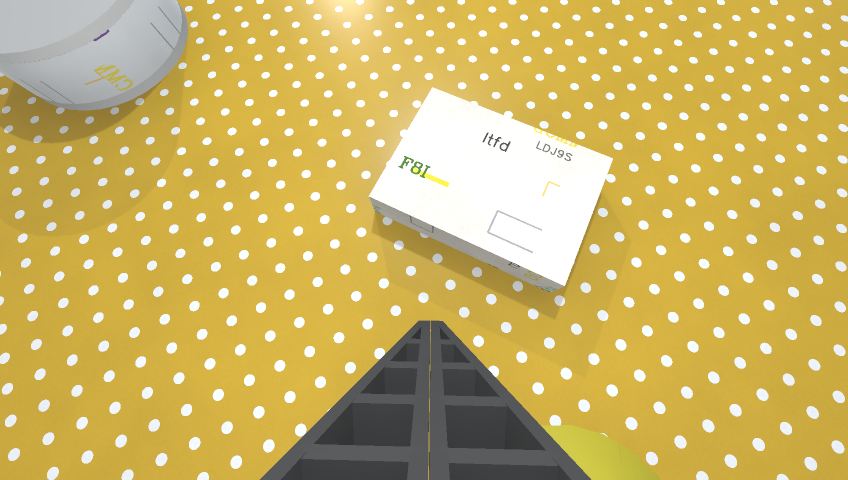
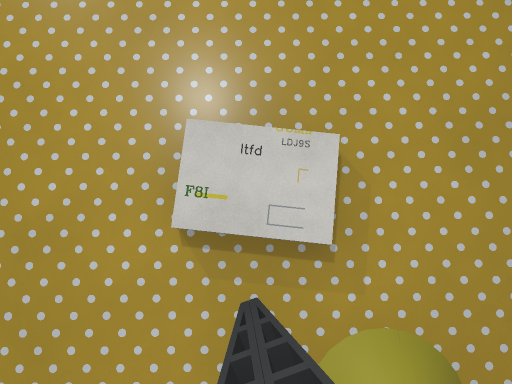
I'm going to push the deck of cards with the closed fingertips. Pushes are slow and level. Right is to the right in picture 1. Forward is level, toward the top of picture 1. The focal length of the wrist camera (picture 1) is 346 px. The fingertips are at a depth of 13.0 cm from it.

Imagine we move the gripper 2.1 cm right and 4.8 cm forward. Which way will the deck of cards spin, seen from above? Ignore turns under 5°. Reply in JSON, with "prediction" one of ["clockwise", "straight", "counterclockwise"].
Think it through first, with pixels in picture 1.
The push goes from [430, 331] to [479, 211].
In picture 1, it goes mostly up.
The center of mass is at [488, 186].
The push's line passes through the center of mass.
Pushing up, through the center of mass, slides it with almost no turn.
Answer: {"prediction": "straight"}

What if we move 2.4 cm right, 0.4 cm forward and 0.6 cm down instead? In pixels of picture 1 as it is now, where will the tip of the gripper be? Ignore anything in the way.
[491, 322]
